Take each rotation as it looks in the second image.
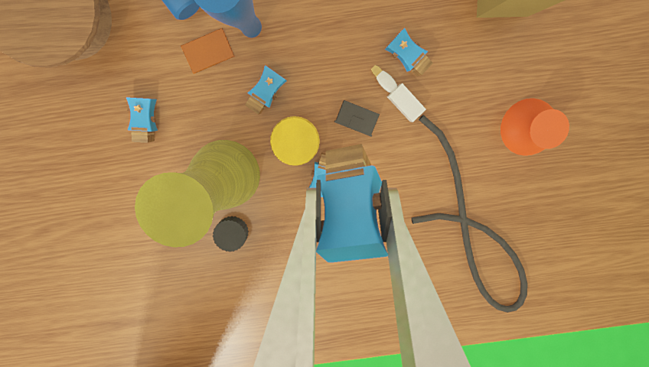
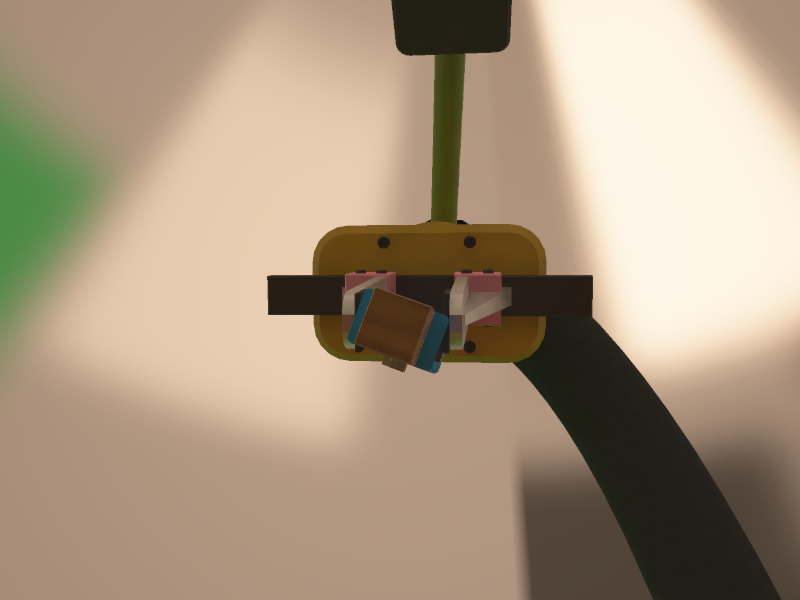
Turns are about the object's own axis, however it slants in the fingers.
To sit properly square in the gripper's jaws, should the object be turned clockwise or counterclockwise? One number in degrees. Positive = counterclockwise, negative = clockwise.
19.5
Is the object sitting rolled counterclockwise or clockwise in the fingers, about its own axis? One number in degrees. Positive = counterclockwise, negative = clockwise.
-19.5
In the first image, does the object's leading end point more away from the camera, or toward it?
away
